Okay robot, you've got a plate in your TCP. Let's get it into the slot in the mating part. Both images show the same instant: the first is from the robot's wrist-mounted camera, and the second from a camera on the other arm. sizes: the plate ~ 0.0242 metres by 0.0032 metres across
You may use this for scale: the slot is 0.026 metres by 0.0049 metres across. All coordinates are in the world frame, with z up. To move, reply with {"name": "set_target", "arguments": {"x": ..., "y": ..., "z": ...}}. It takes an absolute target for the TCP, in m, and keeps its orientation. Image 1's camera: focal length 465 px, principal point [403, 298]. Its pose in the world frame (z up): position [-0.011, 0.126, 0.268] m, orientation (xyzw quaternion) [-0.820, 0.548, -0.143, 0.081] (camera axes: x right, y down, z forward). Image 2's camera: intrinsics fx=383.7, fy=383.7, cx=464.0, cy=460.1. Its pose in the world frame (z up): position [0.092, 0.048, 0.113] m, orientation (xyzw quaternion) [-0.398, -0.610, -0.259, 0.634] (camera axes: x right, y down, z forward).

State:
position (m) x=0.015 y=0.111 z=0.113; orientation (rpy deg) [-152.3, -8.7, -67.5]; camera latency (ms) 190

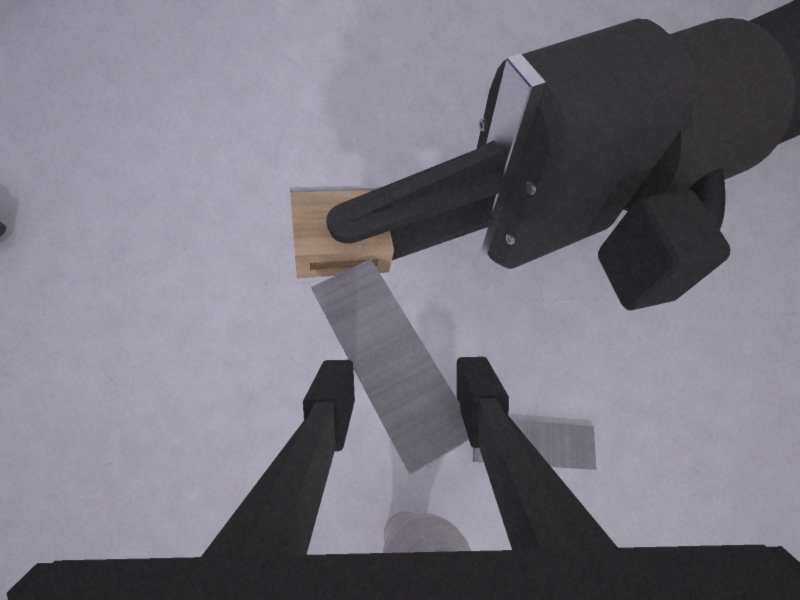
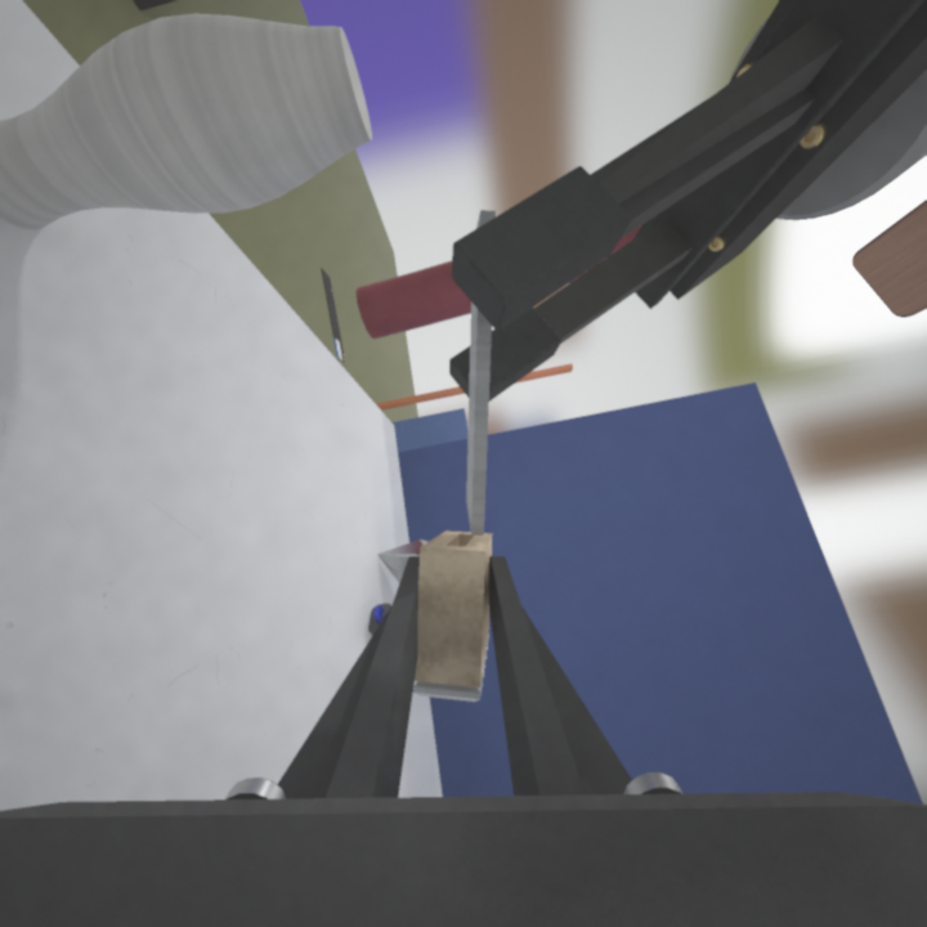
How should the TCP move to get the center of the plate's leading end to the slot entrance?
{"name": "set_target", "arguments": {"x": 0.021, "y": 0.112, "z": 0.109}}
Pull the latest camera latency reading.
190 ms
